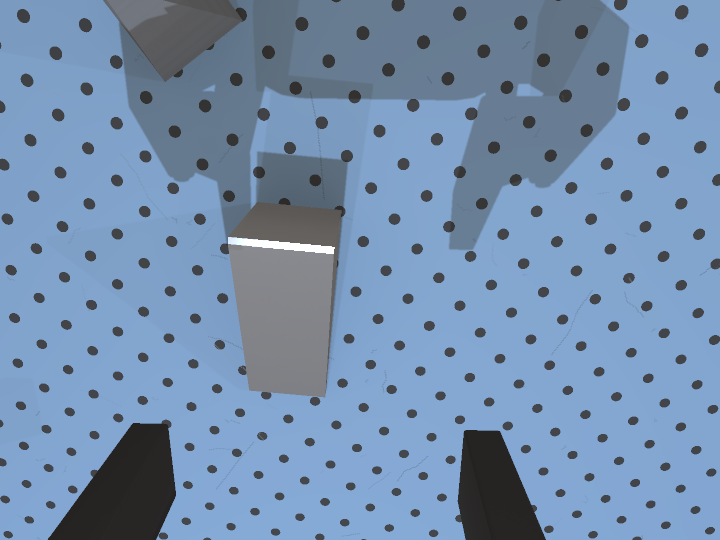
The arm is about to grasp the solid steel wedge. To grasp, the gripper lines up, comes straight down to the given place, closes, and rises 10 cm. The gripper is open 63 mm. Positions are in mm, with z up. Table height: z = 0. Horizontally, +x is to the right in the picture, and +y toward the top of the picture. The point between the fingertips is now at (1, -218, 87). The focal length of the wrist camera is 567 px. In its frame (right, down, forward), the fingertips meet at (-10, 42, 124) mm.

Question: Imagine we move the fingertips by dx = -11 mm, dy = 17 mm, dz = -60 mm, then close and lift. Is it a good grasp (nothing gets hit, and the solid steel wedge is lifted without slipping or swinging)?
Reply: Yes.
